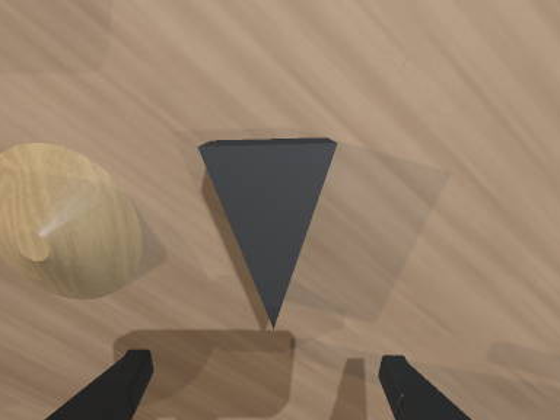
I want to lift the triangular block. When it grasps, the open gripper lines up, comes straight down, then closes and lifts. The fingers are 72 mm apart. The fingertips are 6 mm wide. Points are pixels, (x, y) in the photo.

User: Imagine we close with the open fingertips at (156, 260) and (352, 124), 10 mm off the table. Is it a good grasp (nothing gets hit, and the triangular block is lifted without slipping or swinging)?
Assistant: Yes
